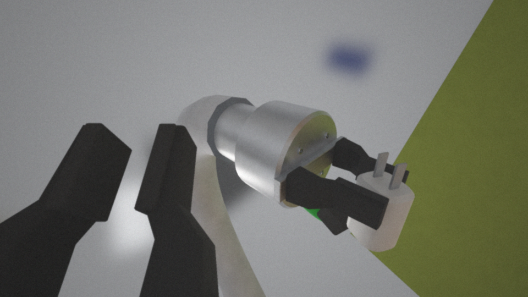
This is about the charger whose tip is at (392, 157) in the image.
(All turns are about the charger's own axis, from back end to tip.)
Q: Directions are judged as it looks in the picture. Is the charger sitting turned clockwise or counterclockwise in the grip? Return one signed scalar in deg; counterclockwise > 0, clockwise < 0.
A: -29.2
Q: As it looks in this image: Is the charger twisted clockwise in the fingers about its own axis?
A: yes
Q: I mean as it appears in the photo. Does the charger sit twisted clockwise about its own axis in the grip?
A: yes
